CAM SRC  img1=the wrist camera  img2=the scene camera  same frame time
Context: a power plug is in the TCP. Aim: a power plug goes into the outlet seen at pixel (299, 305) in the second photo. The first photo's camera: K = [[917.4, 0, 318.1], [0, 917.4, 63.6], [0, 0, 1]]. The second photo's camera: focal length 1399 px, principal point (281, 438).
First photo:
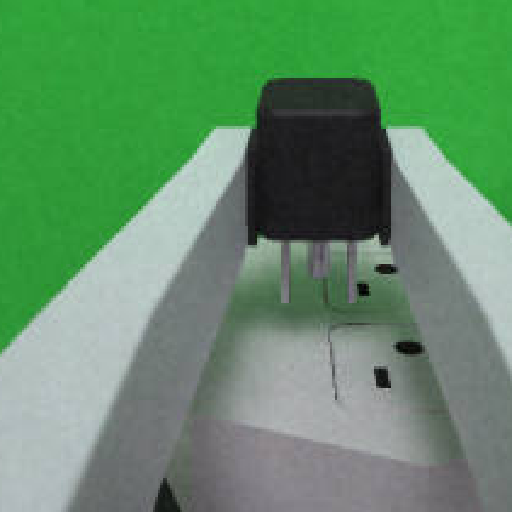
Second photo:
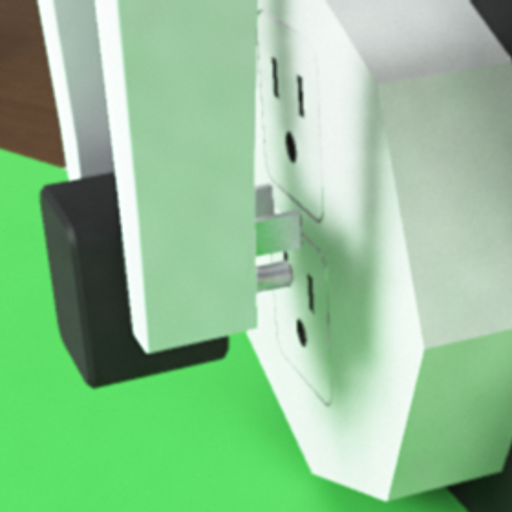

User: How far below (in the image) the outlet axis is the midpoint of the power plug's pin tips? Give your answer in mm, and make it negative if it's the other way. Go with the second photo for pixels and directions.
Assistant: -11.7

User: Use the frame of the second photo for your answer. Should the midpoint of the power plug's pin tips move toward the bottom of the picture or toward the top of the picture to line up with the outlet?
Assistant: down

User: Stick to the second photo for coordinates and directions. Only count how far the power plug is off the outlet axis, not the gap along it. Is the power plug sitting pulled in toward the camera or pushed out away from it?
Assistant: Pulled in toward the camera, 24.4 mm.

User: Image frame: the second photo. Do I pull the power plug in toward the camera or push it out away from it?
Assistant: Push it out away from the camera, 24.4 mm.

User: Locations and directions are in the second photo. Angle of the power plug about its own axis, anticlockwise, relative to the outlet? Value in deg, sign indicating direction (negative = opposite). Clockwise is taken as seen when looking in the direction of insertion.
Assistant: -2

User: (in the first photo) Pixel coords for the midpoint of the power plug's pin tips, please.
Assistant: (318, 287)

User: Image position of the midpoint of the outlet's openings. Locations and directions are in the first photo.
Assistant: (389, 279)

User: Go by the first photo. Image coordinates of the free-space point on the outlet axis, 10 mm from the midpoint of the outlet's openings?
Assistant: (390, 237)

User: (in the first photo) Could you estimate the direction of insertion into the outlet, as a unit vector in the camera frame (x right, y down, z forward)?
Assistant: [-0.02, 0.98, 0.18]

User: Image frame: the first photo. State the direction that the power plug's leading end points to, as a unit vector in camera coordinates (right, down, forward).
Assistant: [0.00, 0.98, 0.18]

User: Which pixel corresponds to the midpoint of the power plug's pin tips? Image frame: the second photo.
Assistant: (287, 241)

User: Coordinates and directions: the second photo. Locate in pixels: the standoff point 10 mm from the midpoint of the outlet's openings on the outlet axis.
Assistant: (250, 316)

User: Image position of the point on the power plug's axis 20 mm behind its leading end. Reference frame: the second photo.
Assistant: (177, 264)

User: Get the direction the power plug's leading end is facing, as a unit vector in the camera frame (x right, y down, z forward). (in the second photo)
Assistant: [0.93, -0.23, 0.29]

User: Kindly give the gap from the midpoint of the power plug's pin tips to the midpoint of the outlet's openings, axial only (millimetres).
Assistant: 7.7

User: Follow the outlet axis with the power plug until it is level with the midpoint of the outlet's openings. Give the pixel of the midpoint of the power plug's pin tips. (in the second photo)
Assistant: (329, 233)

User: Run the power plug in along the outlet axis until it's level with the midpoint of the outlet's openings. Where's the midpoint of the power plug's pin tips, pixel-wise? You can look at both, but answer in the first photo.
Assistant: (317, 323)
